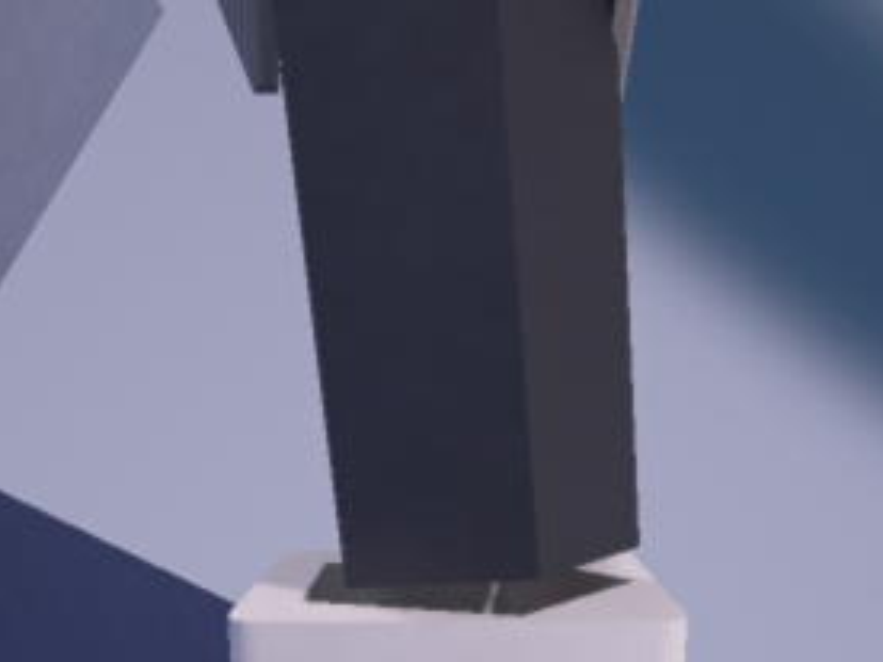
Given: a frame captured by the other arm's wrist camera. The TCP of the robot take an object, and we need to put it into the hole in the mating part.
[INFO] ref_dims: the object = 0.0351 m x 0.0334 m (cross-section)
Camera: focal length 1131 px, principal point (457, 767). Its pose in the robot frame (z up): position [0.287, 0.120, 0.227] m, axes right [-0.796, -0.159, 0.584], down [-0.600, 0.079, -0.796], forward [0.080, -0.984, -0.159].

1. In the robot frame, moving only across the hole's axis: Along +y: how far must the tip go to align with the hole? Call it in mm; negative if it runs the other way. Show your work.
Move right ≈ -2.8 mm, along [-0.80, -0.15, 0.58]
Move farther from the camera ≈ -0.1 mm, along [0.27, -0.95, 0.13]
y: -2.8 × -0.15 + -0.1 × -0.95 = 0.5 mm
Answer: 0.5
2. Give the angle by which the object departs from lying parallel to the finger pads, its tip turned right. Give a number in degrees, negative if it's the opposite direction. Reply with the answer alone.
5
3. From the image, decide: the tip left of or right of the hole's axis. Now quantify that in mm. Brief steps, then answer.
Tip at (481, 561), hole at (457, 580)
Gap along the axis ≈ 2.2 mm
Pushed straight in, it lands at (481, 580)
Its miss has a component of 24.1 px right
Scale that way ≈ 8.51 px/mm
Offset = 24.1 / 8.51 = 2.8 mm
Answer: 2.8 mm right
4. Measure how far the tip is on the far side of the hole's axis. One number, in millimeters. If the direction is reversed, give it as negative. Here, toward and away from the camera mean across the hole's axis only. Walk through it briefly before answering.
Tip at (481, 561), hole at (457, 580)
Gap along the axis ≈ 2.2 mm
Pushed straight in, it lands at (481, 580)
Its miss has a component of 0.2 px farther from the camera
Scale that way ≈ 1.55 px/mm
Offset = 0.2 / 1.55 = 0.1 mm
Answer: 0.1
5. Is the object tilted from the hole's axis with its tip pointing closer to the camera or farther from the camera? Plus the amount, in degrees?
1° closer
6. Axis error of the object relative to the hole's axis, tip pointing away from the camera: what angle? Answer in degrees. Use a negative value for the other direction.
-1
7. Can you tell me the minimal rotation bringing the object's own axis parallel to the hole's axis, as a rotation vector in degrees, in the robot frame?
[0, -5, 2]
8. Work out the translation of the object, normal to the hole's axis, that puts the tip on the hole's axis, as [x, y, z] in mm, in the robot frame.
[2.2, 0.5, -1.7]
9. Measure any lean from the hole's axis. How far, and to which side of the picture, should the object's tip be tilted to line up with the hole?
5° to the left
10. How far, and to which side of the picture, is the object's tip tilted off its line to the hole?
5° to the right
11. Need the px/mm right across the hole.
8.5
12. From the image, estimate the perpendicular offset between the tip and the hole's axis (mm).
2.8
